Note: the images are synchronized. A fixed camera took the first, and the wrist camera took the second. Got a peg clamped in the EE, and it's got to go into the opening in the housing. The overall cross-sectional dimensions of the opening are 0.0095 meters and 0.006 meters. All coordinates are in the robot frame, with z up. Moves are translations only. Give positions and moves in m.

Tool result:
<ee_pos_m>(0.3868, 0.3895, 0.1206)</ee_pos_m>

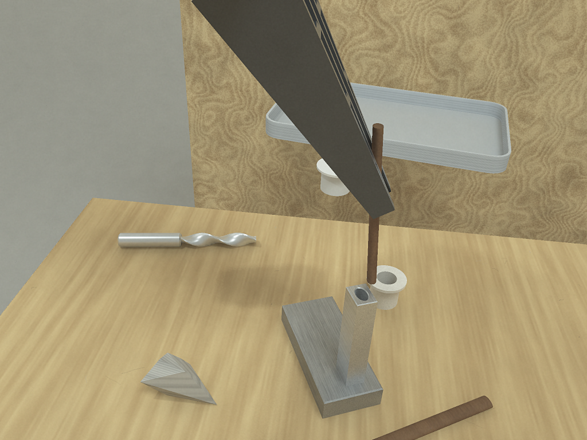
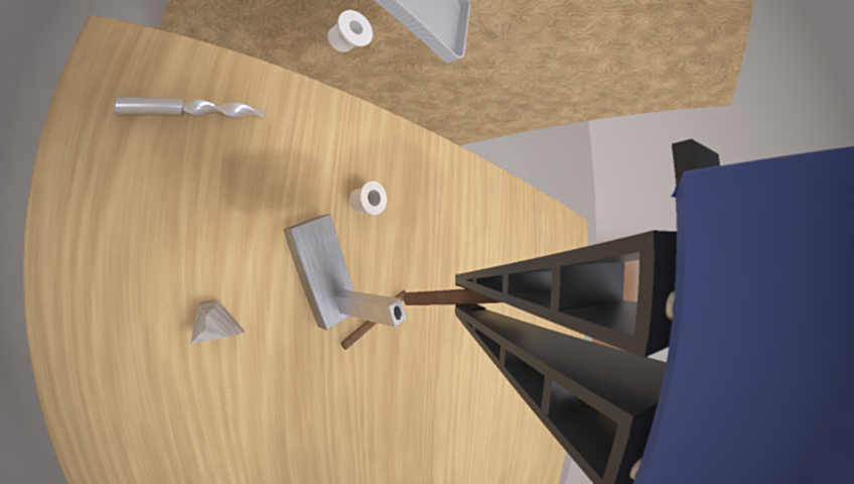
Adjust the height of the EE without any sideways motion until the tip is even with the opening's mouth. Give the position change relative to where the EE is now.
(0.0000, 0.0000, -0.0023)
